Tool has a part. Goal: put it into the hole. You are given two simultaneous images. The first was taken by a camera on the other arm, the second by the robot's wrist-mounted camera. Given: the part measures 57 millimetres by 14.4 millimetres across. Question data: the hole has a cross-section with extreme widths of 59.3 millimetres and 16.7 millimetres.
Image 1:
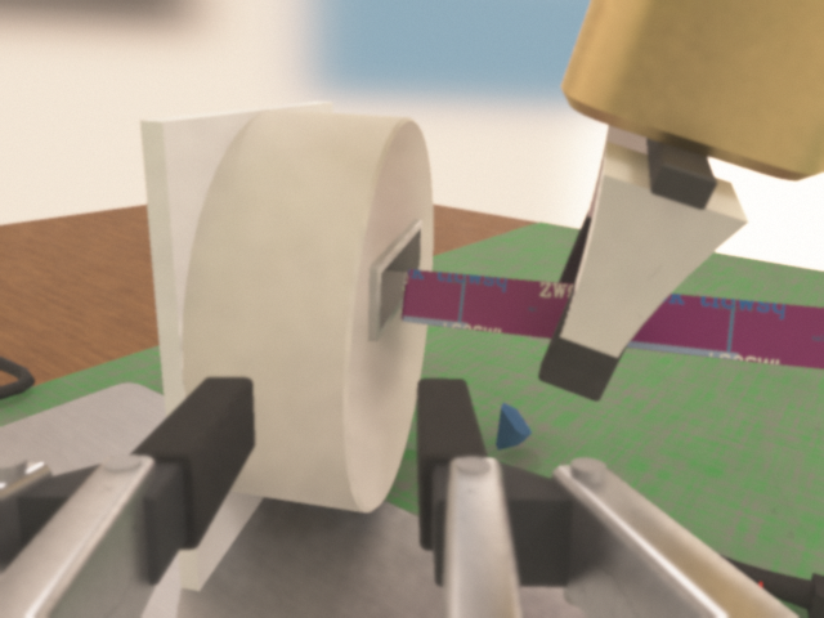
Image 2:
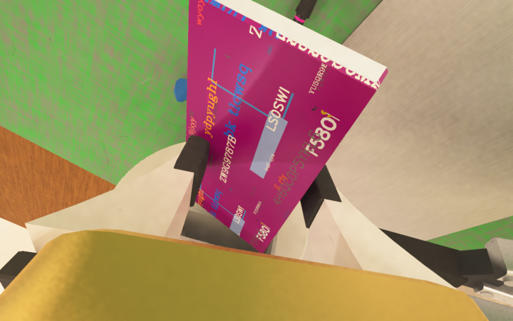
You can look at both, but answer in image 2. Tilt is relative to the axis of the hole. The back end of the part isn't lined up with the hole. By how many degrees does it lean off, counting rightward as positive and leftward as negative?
+4.5°

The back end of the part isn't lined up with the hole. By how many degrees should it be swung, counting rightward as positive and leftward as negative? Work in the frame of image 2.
-4.5°

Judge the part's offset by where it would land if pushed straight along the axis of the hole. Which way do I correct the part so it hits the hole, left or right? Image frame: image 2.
left

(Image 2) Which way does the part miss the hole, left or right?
right

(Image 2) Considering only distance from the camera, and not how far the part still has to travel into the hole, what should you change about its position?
Move it closer to the camera

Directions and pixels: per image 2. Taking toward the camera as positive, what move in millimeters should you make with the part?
8.0 mm

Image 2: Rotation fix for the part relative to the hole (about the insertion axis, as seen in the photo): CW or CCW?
CCW

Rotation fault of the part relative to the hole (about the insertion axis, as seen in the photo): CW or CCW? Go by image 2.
CW

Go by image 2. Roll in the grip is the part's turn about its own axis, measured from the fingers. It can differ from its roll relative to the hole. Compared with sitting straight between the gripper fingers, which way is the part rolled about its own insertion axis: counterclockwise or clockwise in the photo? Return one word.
clockwise

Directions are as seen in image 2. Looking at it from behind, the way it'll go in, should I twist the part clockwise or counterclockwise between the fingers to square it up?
counterclockwise

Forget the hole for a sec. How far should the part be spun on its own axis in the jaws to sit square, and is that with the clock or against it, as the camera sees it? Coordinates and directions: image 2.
29.7 degrees against the clock

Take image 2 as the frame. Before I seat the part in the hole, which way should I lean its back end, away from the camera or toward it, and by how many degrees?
Away from the camera, by 2.3 degrees.

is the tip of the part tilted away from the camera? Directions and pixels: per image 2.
yes
